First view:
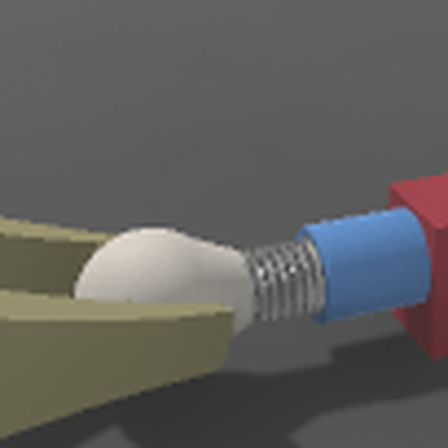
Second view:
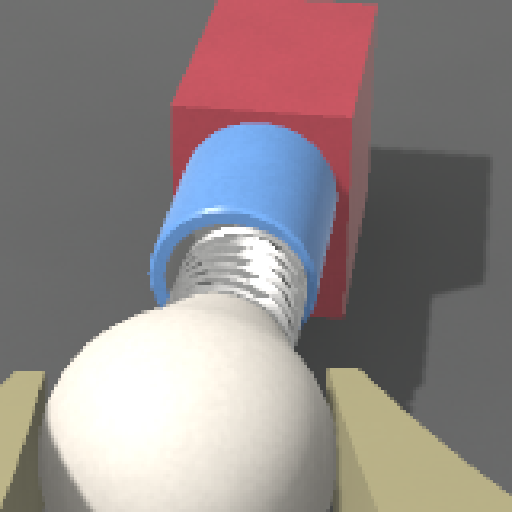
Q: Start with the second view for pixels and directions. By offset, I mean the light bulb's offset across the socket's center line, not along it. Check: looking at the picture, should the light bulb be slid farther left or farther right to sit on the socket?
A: Farther left
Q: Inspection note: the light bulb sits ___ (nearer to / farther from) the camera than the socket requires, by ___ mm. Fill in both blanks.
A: Nearer to, 1 mm
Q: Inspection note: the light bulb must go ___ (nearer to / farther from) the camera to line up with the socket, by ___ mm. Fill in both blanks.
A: Farther from, 1 mm
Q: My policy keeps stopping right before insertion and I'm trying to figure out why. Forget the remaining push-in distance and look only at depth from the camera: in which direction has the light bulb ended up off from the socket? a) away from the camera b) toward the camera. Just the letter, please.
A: b
